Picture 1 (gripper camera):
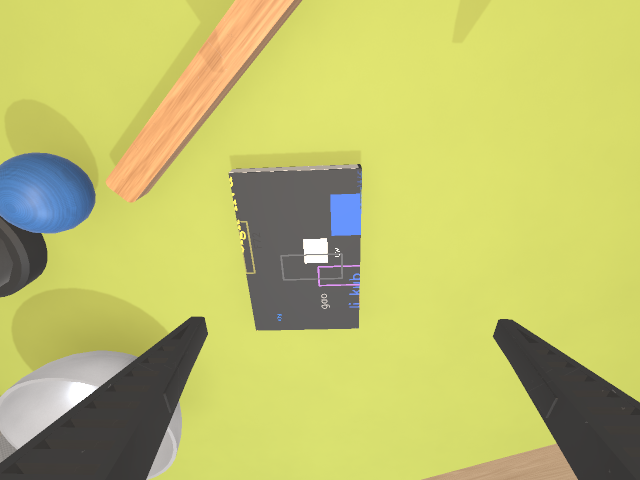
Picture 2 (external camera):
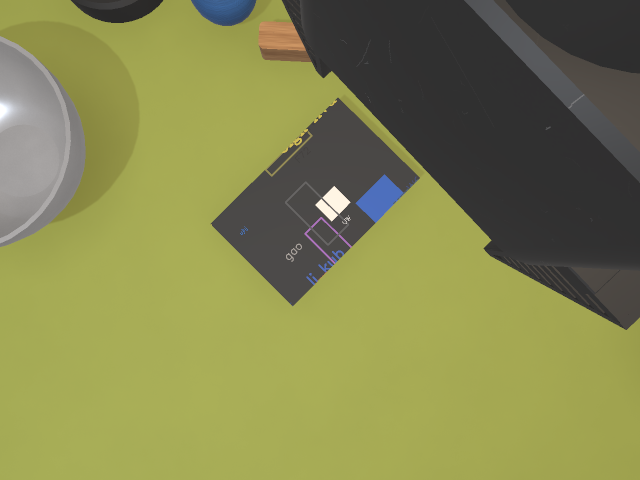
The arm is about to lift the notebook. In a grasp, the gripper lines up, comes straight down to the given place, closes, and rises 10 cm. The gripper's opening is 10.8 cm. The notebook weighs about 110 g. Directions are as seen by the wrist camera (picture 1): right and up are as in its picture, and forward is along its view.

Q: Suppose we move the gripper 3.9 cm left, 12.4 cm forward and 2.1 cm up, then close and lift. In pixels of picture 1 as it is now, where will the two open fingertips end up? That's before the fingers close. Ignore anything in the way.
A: [213, 254] and [353, 255]

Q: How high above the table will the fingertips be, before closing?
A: 0.2 cm

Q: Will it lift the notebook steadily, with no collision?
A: No.

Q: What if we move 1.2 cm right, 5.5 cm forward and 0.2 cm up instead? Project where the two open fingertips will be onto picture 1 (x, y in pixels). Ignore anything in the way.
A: [263, 295] and [459, 296]

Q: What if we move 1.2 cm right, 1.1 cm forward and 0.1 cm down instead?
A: [244, 321] and [508, 323]

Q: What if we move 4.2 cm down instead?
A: [206, 437] and [495, 441]

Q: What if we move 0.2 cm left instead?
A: [202, 325] and [490, 328]
